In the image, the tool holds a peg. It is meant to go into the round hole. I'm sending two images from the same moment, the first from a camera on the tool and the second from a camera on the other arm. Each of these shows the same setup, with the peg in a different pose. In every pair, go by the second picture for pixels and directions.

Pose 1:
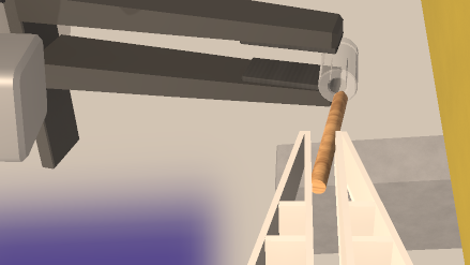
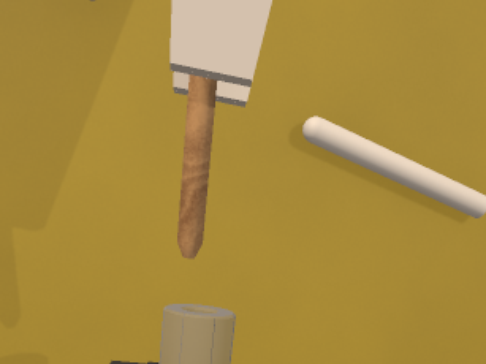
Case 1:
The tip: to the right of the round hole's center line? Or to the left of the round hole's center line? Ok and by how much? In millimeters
3 mm left

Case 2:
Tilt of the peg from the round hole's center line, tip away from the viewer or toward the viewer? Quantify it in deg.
6° away

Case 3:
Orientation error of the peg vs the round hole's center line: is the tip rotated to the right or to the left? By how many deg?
0°
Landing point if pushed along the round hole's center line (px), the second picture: (184, 306)

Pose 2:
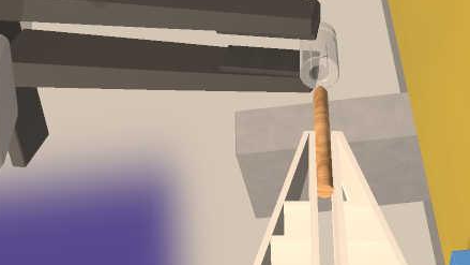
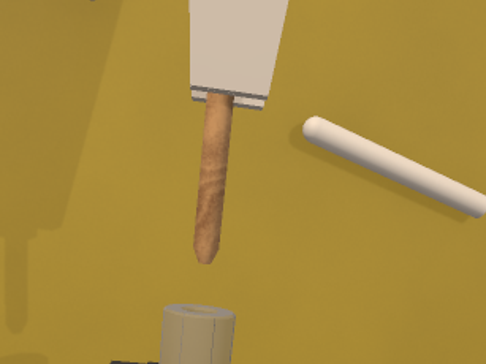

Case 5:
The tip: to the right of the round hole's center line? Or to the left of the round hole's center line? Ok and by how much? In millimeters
0 mm

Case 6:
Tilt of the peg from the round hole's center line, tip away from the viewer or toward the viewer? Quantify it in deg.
0°

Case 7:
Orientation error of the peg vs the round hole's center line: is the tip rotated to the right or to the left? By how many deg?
0°
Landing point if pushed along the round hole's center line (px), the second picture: (200, 309)

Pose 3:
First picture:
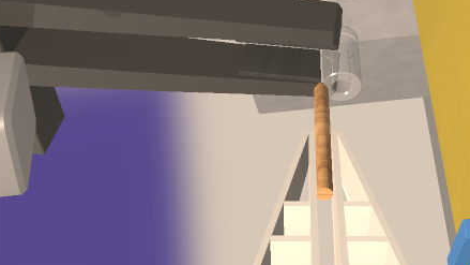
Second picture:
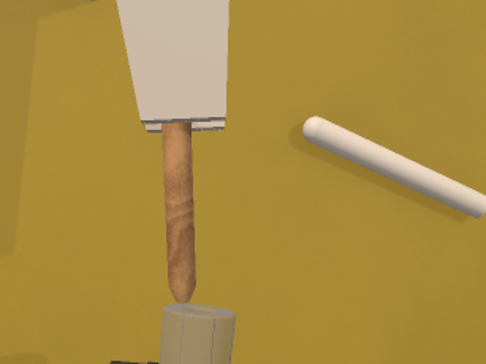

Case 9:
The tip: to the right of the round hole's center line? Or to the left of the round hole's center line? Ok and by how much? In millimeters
3 mm left

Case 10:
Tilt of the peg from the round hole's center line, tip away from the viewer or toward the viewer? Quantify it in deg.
0°

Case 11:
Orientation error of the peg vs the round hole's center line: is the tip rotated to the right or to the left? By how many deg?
7° right
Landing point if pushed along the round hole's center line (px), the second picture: (181, 314)
